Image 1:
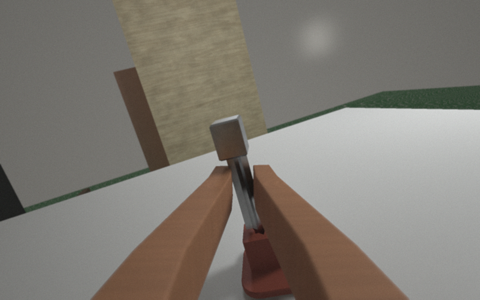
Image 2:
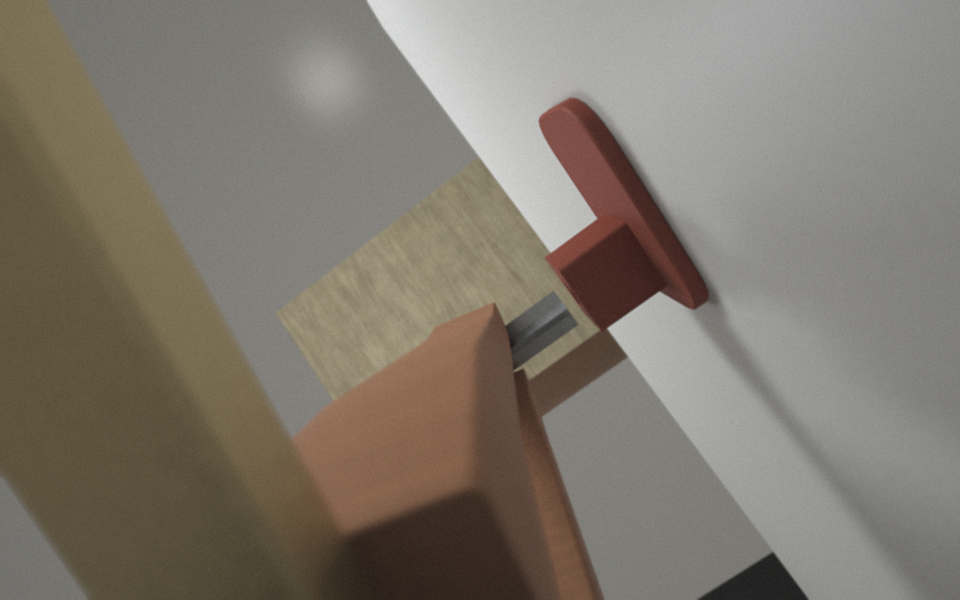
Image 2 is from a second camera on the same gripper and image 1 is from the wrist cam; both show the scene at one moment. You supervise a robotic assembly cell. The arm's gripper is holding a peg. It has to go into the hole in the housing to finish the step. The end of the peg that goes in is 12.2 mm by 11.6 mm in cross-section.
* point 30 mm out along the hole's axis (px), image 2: [488, 352]
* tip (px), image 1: [254, 224]
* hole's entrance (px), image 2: [571, 293]
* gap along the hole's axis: 0.4 cm
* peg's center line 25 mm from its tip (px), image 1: [244, 188]
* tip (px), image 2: [565, 307]
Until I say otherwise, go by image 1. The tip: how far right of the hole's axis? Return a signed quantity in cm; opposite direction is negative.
-0.2
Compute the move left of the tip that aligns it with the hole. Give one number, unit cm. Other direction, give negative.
-0.2
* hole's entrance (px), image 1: [260, 229]
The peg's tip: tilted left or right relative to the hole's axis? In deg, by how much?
0 degrees
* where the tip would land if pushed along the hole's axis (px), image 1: [256, 230]
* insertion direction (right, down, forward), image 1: [0.26, 0.94, 0.24]
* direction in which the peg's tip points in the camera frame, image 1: [0.26, 0.94, 0.24]
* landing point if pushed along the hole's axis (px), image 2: [576, 299]
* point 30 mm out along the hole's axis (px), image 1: [248, 186]
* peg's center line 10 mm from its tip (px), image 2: [537, 327]
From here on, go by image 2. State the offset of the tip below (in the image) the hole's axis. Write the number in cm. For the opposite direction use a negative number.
0.2
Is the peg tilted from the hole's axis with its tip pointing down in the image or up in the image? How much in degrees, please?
0 degrees
